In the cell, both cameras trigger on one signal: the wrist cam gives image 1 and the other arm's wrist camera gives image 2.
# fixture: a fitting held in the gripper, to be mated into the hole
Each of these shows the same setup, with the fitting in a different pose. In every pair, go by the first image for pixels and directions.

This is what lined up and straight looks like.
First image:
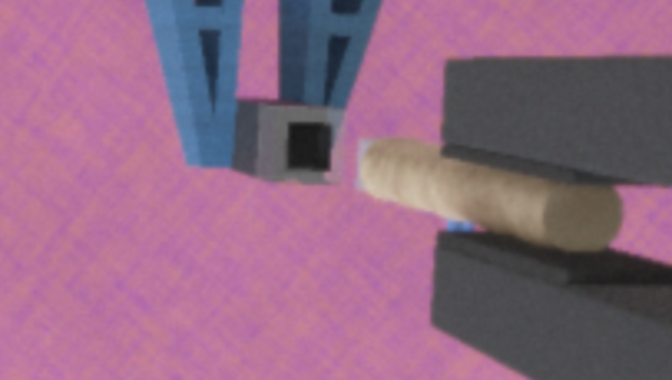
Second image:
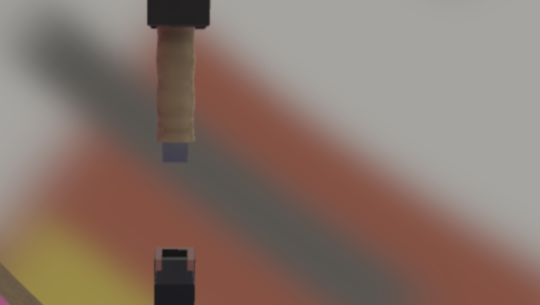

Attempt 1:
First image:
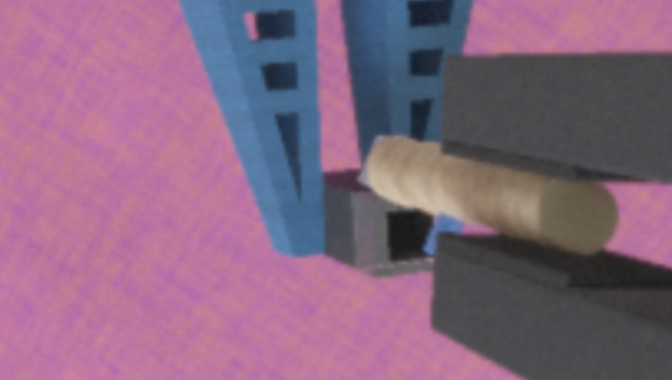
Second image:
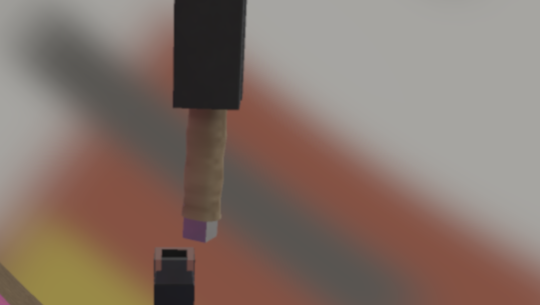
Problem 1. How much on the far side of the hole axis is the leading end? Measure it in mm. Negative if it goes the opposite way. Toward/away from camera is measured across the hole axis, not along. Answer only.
-9

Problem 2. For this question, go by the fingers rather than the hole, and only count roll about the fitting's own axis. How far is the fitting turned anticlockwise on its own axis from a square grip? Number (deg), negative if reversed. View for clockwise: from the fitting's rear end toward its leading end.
-21.5

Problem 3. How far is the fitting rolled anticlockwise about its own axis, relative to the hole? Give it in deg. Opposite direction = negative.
-28.9
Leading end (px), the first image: [387, 167]
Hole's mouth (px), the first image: [411, 234]
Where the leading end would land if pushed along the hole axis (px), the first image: [363, 160]

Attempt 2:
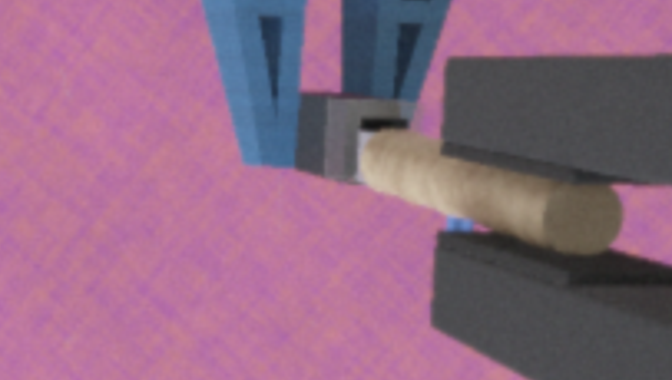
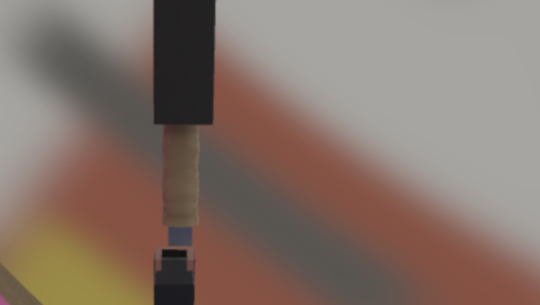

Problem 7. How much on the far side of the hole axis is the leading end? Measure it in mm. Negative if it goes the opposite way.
-1

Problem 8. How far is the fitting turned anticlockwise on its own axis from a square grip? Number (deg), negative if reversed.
0.0

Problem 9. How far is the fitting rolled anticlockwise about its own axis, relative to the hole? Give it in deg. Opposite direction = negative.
0.0
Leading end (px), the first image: [379, 156]
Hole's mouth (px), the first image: [383, 143]
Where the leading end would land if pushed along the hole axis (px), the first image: [372, 154]
